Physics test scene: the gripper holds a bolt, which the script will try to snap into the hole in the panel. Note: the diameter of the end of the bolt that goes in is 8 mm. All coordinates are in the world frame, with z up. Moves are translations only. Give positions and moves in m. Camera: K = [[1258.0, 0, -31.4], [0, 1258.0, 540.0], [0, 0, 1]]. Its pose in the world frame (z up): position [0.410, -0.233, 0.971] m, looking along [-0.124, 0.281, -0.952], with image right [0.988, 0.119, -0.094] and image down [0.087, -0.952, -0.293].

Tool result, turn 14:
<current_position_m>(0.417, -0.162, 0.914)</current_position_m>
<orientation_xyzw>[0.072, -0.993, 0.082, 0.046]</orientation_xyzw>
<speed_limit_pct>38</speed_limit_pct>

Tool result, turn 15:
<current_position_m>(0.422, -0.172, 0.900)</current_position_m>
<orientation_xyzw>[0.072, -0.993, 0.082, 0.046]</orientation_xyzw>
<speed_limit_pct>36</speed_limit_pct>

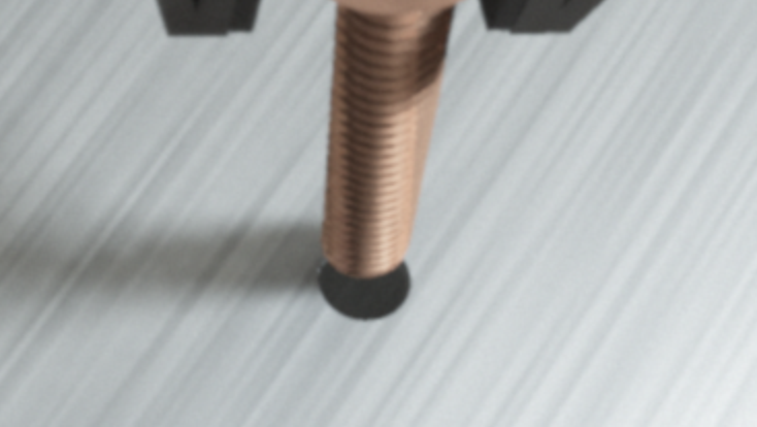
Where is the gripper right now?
(0.422, -0.172, 0.900)
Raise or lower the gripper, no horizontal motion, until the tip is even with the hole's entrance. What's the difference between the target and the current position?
(0.000, 0.000, -0.003)
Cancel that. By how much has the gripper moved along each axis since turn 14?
(0.005, -0.010, -0.014)
